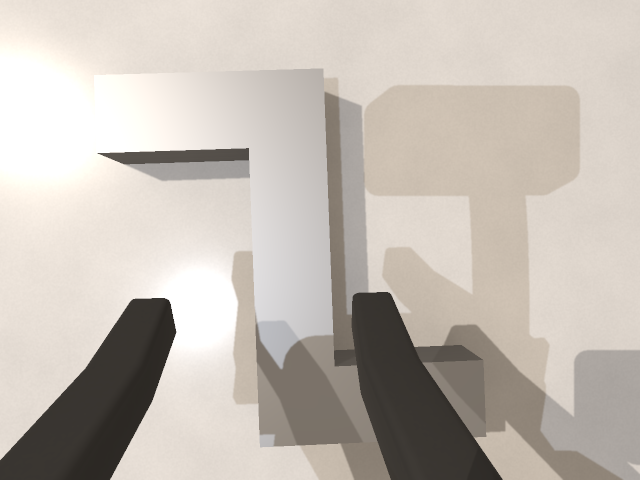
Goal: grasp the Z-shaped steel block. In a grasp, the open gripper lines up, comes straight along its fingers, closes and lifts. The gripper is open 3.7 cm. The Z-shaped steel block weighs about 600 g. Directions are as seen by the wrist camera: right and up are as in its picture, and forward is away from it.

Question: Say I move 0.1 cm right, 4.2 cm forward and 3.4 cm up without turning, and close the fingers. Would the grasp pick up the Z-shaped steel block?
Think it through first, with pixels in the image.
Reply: Open fingertips: (219, 178) and (345, 176)
Their height above the table: 1.0 cm
Way in: clear.
The fingers overlap it by 1.4 cm from their tips.
Width at the pads: 2.1 cm
Once gripped, the pads press on it head-on.
Weight: about 600 g
Center of mass: (292, 256)
The pads can hold that.
Answer: Yes

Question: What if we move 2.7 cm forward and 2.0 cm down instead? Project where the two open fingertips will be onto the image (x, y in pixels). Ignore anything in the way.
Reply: (204, 378) and (345, 373)

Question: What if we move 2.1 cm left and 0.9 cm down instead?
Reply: (73, 360) and (252, 355)

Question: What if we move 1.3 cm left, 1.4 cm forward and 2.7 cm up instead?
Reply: (137, 194) and (294, 191)

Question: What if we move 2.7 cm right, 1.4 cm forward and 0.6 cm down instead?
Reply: (306, 332) and (461, 328)

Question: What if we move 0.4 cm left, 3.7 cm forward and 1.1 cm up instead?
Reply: (199, 259) and (329, 256)

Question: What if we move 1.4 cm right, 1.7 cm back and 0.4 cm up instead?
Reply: (225, 309) and (439, 303)

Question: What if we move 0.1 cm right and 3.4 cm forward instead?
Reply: (212, 297) and (346, 294)
